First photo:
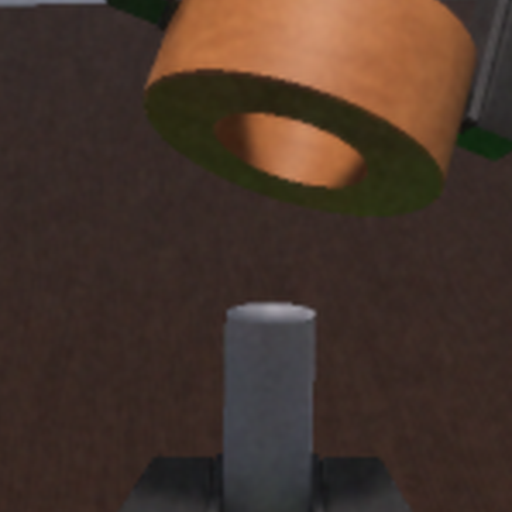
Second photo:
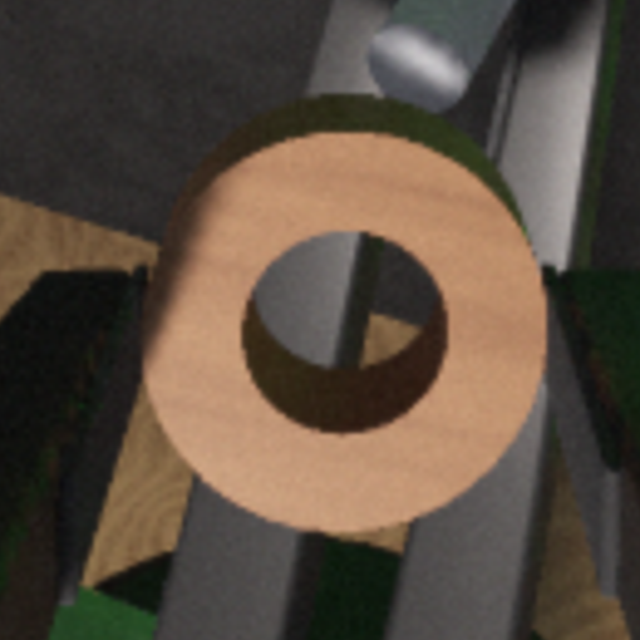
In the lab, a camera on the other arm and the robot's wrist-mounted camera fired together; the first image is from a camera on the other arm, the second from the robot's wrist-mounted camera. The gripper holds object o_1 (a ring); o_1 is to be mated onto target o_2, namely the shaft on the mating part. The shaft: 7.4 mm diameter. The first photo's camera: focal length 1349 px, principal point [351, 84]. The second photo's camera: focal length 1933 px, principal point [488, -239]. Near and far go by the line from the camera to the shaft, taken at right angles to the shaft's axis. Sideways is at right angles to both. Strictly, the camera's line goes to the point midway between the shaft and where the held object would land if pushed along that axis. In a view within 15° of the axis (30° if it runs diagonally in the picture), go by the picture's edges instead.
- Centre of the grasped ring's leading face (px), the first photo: [290, 151]
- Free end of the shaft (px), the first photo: [270, 313]
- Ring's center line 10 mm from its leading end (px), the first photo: [326, 40]
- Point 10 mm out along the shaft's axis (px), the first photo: [273, 193]
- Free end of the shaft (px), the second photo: [416, 69]
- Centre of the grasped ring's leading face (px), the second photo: [346, 275]
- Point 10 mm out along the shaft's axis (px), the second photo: [365, 154]
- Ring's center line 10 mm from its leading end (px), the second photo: [345, 326]
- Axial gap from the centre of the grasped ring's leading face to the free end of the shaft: 14.2 mm
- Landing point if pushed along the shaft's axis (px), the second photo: [419, 146]
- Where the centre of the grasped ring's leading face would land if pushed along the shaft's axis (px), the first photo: [286, 332]

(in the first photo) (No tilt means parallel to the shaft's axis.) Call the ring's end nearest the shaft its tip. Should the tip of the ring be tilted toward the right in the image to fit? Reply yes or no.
yes

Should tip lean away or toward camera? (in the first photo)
away

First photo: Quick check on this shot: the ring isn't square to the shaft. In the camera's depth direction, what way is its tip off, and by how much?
Toward the camera, 28°

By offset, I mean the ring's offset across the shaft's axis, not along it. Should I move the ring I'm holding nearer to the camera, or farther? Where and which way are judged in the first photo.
I should move it farther.
